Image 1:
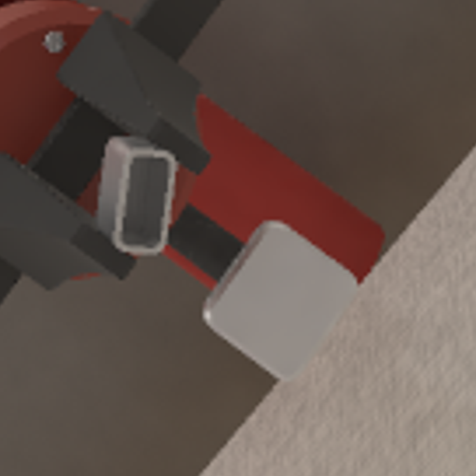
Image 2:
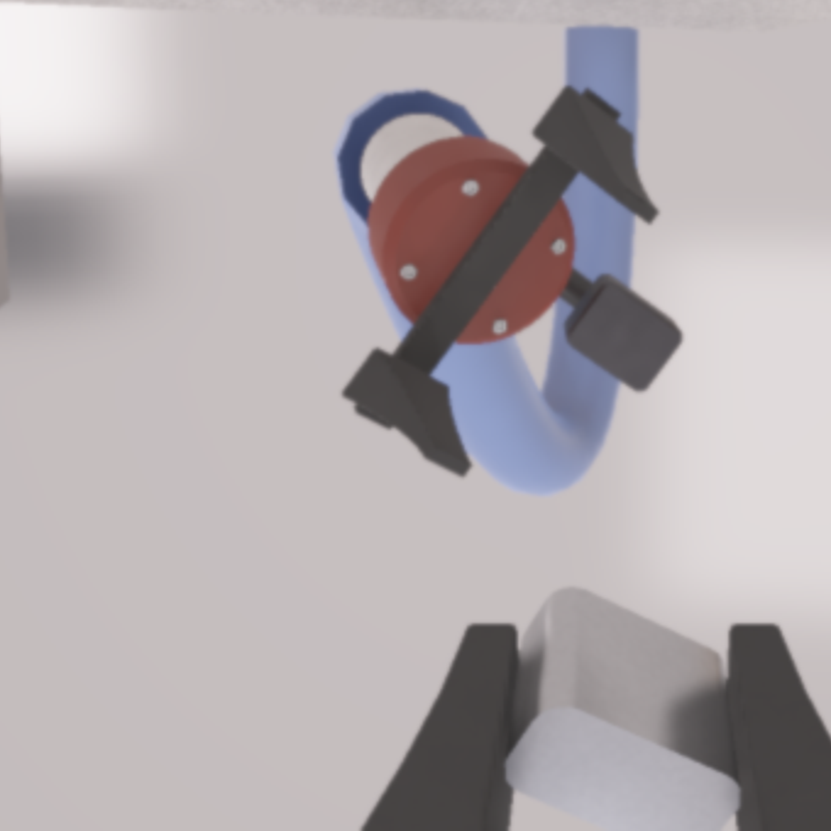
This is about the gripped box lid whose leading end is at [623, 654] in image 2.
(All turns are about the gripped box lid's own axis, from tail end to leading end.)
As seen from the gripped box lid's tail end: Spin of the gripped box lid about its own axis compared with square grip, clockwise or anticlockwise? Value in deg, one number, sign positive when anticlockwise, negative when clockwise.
-30
